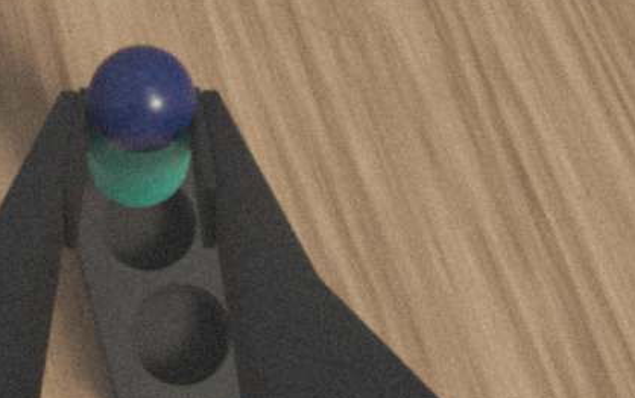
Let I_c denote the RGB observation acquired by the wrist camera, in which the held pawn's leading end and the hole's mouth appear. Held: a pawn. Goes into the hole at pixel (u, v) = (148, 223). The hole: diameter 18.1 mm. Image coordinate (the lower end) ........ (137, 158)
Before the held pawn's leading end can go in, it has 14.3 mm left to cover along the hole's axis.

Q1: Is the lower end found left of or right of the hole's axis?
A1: left
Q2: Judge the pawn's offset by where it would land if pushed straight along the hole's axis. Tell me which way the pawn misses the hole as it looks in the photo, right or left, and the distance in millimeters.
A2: Left, 2 millimeters
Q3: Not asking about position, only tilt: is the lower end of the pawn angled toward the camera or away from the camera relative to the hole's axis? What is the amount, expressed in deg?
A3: away, 2°
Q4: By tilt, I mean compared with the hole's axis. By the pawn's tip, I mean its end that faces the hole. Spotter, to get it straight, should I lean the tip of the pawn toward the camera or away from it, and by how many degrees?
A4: Toward the camera, 2°
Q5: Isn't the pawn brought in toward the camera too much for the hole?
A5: No
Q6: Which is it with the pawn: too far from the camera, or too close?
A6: Too far from the camera, 8 mm.
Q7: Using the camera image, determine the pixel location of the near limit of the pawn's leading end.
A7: (136, 204)
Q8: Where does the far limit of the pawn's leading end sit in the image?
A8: (139, 113)
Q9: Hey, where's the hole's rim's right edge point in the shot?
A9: (196, 224)
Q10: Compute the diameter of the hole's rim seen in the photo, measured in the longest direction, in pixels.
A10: 96 px
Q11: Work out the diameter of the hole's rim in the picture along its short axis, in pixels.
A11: 93 px
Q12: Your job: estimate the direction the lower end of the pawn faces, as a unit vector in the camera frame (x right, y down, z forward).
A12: [-0.02, 0.35, 0.94]
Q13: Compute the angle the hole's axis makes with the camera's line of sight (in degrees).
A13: 14°
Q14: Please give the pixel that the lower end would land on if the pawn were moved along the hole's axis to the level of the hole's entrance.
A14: (137, 180)
